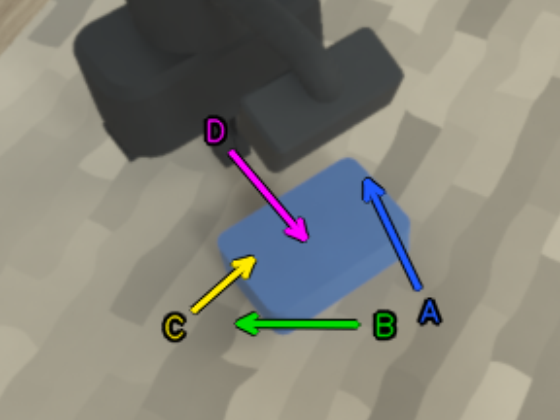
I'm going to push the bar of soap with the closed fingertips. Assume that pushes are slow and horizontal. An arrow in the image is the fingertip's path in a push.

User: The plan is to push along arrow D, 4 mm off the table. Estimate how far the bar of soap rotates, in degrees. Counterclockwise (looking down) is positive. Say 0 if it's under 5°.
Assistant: 0
